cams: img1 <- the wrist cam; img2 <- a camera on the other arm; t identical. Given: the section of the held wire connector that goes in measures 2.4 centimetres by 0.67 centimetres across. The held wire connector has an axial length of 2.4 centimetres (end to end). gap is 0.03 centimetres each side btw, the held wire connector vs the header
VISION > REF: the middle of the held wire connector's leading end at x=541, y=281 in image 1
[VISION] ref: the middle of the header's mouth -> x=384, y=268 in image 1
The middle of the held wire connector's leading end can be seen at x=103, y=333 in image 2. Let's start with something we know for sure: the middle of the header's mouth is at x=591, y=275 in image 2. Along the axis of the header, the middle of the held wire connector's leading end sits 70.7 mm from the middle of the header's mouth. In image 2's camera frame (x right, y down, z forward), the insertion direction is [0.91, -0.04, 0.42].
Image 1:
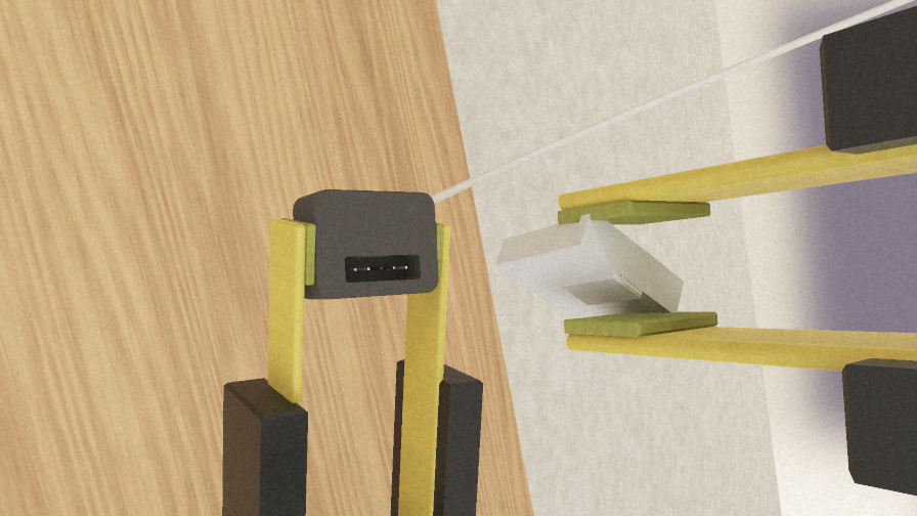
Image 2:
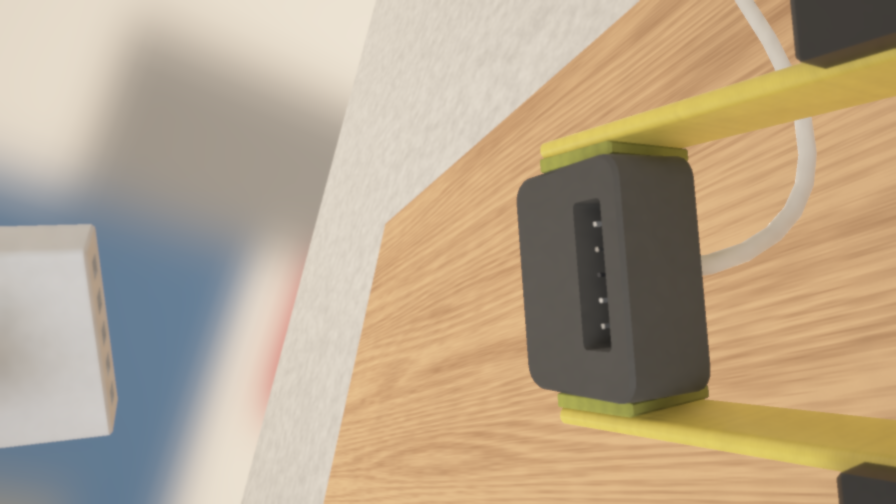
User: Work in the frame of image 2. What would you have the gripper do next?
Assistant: Tilt the held wire connector's tail end 6 degrees nearer to the camera, pivoting on its leading end. Roll it 32 degrees anticlockwise, as seen from its tail end. Shift the held wire connector 3.0 mm toward the top of the picture and 5.6 mm further from the camera. Then push it straight in.
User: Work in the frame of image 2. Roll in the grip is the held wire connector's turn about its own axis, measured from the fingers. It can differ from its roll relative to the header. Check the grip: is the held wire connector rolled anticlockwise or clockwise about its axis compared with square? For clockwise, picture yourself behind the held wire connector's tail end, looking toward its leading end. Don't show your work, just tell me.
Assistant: clockwise
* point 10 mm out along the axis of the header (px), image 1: x=401, y=266
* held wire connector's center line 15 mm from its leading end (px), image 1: x=596, y=271
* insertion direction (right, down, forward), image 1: [-0.57, 0.05, 0.82]
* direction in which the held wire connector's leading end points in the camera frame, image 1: [-0.57, 0.15, 0.81]
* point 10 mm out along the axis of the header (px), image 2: x=539, y=278
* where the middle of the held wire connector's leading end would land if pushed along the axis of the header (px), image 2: x=615, y=292
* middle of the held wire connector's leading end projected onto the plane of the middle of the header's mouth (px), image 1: x=375, y=288
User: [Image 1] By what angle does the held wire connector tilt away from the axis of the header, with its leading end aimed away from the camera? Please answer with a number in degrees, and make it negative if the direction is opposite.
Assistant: 0
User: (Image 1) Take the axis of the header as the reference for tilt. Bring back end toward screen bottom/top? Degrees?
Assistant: Toward screen bottom, 6°
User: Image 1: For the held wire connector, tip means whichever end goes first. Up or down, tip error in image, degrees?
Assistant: Down 6°
